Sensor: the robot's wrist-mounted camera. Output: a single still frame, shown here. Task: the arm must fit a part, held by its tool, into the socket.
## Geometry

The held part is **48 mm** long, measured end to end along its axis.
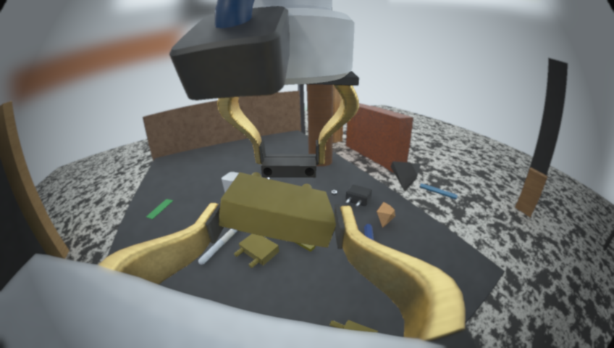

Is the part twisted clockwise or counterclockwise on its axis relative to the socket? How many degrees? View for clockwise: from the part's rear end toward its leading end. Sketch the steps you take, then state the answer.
Across its leading end, its midline runs from x=251, y=175 to x=311, y=189
Matched to the socket, that would run from x=251, y=183 to x=312, y=181
So it's rolled about 15° clockwise
=> Clockwise, 15°
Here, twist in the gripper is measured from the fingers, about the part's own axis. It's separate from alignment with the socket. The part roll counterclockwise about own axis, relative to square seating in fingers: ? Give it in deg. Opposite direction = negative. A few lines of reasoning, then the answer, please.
Across its leading end, its midline runs from x=251, y=175 to x=311, y=189
Square in the fingers, that would run from x=251, y=183 to x=312, y=182
So it's rolled about 15° clockwise
=> -15
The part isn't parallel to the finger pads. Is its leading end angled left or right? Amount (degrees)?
Left, 5°
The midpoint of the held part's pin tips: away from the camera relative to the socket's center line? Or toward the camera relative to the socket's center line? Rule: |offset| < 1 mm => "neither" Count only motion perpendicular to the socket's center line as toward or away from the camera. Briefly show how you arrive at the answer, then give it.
Leading end at x=281, y=182, socket at x=288, y=171
Gap along the axis ≈ 29.1 mm
Pushed straight in, it lands at x=286, y=162
Its miss has a component of 8.4 px toward the camera
Scale that way ≈ 1.24 px/mm
Offset = 8.4 / 1.24 = 6.8 mm
=> Toward
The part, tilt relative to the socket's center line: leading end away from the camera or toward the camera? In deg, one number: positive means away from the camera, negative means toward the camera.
9
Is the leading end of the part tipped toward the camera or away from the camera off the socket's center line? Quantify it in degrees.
Away, 9°
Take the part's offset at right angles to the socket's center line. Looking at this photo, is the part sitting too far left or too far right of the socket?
It's sitting too far left.
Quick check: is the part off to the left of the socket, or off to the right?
It's off to the left.
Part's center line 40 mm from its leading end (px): x=277, y=216
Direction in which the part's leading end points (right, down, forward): [-0.07, -0.32, 0.94]
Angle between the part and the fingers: 6°
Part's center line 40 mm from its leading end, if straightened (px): x=271, y=227
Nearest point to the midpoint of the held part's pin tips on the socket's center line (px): x=284, y=193
